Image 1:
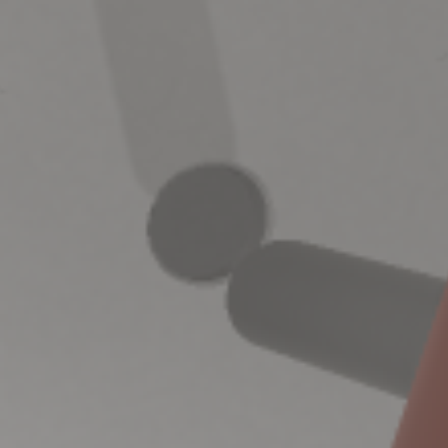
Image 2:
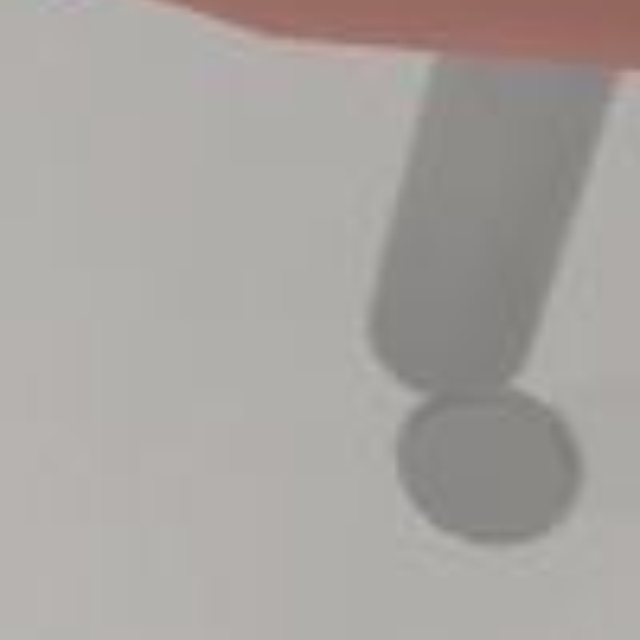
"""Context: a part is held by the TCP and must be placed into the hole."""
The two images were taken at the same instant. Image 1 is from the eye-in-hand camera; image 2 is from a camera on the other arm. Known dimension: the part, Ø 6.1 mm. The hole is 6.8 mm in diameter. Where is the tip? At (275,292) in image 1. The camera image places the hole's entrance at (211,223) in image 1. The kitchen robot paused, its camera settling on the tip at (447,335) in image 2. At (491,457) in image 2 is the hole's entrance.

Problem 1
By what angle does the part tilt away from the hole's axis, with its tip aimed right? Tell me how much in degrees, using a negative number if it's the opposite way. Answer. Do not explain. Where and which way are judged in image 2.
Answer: 0

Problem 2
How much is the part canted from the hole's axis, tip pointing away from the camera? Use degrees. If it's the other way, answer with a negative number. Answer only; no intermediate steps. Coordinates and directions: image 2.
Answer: 0

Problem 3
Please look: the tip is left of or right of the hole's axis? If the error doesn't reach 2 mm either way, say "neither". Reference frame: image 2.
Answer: Left

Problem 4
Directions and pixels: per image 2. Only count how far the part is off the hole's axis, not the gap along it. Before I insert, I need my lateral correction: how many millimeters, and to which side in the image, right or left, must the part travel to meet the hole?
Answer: 3 mm, right
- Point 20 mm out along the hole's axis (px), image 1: (383,269)
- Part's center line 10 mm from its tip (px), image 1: (365,320)
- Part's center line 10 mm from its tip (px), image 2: (488,194)
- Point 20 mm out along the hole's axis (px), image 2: (579,186)
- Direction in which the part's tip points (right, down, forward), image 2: [-0.09, 0.55, 0.83]
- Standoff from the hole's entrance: 8 mm
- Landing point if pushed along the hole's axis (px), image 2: (417,440)
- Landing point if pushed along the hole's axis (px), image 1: (211,272)
